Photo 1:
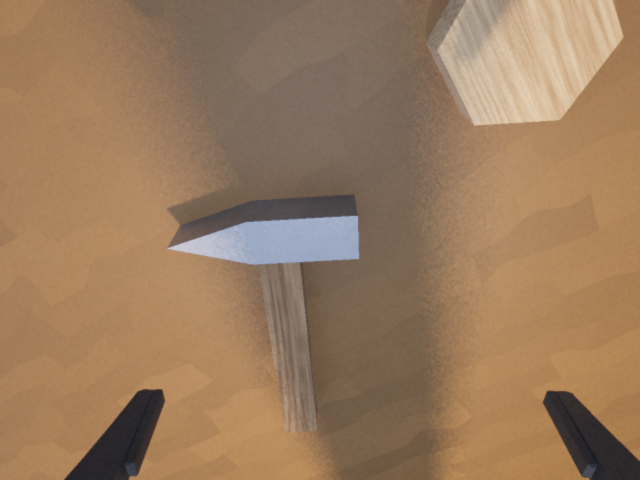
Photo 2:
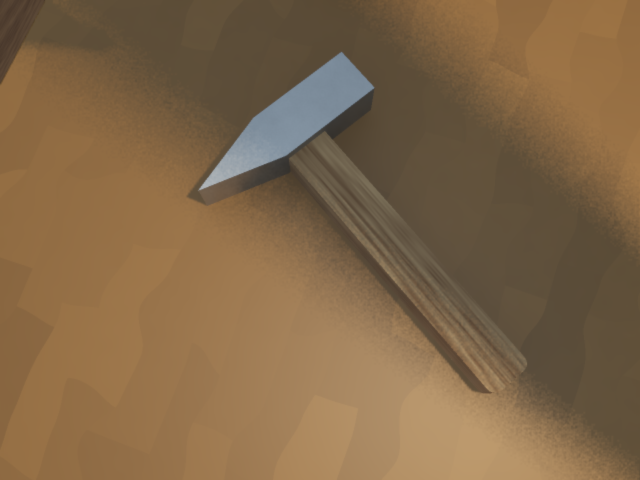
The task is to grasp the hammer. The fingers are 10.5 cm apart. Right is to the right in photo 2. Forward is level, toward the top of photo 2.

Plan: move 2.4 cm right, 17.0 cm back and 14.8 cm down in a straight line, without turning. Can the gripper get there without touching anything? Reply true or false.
false
